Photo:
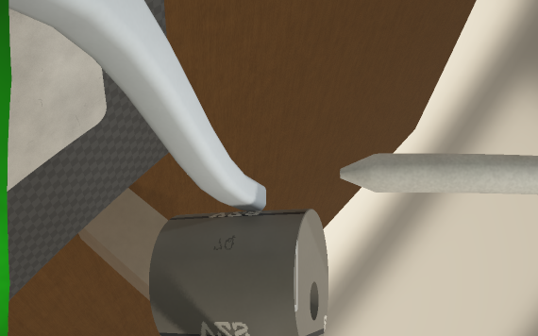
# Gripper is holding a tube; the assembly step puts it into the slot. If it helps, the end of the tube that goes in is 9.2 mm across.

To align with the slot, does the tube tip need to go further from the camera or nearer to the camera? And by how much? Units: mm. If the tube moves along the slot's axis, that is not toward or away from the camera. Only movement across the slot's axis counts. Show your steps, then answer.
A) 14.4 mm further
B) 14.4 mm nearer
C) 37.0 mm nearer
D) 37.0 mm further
Leading end at (340, 173), slot at (314, 301)
Gap along the axis ≈ 10.4 mm
Pushed straight in, it lands at (298, 175)
Its miss has a component of 13.5 px nearer to the camera
Scale that way ≈ 0.94 px/mm
Offset = 13.5 / 0.94 = 14.4 mm
Final answer: A
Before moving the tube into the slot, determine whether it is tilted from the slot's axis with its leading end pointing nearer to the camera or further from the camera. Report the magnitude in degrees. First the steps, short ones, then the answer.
If it were straight, the tube would be seen about 80° from end-on
It's seen about 83° from end-on
Its rear end leans 83 - 80 = 3° further from the camera, so its leading end points nearer to the camera
Final answer: 3° nearer
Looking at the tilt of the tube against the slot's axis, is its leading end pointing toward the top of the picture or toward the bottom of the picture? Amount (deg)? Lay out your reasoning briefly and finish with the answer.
Leading end at (340, 173)
30 mm back along its center line: (467, 173)
If it were straight, that would be at (468, 170)
The difference has a component of 2.2 px toward the bottom of the picture
At about 4.27 px/mm, that's 2.2 / 4.27 = 0.5 mm
Its rear end leans asin(0.5 / 30) = 1° that way, so its leading end points toward the top of the picture
Final answer: 1° up
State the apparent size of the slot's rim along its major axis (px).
38
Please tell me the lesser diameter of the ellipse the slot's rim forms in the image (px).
9
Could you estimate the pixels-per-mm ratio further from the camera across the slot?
0.9
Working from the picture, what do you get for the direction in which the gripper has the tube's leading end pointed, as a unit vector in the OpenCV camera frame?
[-0.98, -0.01, 0.21]
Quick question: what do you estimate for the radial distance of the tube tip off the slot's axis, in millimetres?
35.1
